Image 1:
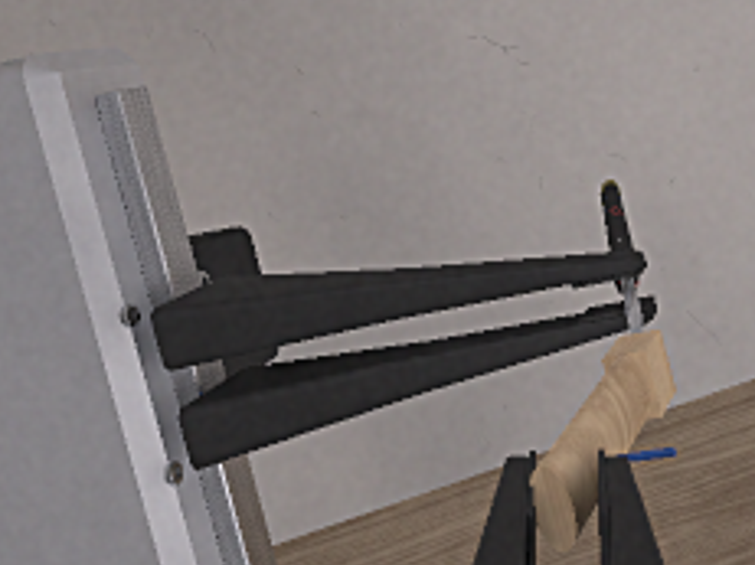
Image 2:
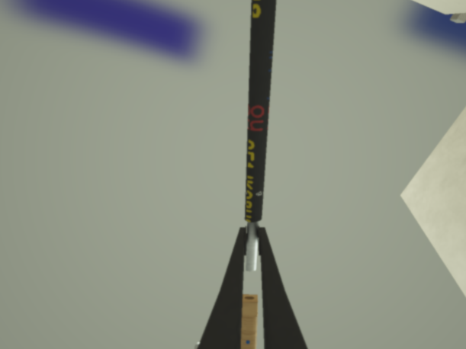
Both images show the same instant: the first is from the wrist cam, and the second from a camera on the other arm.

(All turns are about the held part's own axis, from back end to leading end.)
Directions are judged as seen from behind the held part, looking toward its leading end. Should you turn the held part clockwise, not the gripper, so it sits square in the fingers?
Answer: yes
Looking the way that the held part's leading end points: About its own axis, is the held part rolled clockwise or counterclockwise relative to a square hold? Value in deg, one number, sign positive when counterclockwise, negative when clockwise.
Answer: 15
